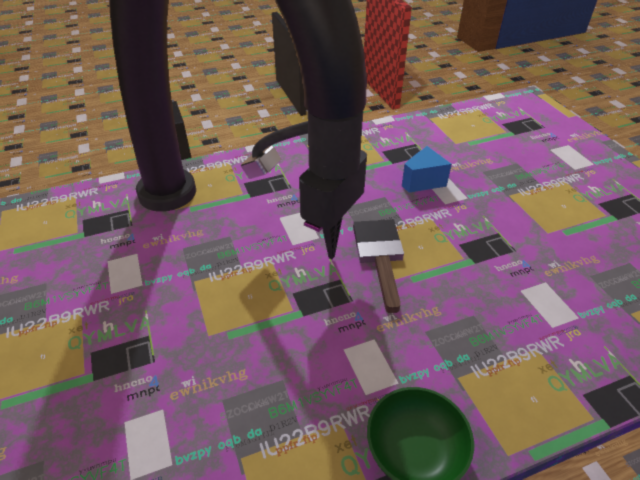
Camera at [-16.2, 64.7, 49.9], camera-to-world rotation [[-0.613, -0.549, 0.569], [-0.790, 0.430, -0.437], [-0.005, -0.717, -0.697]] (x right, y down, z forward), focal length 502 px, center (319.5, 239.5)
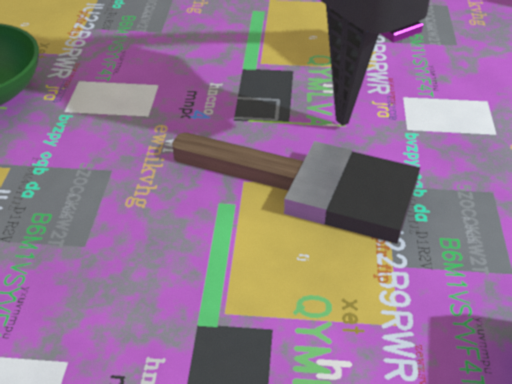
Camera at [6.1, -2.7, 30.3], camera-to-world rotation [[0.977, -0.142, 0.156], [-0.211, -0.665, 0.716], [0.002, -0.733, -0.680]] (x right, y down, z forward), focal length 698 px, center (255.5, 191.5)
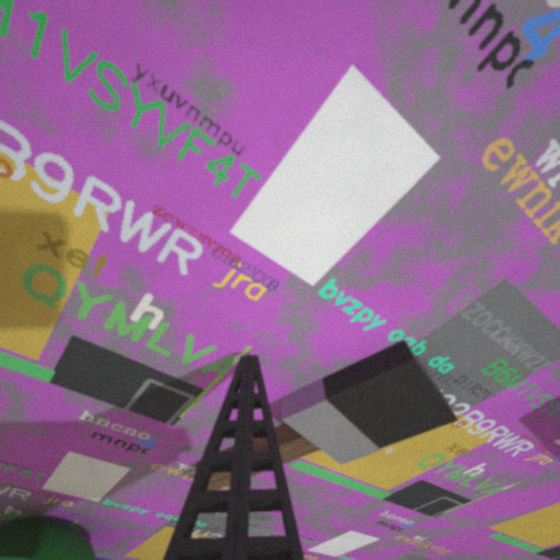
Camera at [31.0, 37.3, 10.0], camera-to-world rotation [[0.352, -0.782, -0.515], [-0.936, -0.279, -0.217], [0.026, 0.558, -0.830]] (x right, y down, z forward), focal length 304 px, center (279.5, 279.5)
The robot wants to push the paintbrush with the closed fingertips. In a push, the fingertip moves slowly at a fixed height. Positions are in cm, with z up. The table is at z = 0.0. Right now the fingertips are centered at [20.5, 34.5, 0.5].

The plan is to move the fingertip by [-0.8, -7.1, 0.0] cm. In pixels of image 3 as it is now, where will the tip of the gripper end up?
[374, 399]

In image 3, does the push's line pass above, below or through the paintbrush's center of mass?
Above it

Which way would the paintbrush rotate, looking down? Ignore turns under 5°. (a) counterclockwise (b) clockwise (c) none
b

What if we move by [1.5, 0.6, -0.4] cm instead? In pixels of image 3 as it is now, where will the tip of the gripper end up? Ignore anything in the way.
[246, 326]

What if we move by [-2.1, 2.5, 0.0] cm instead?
[186, 376]
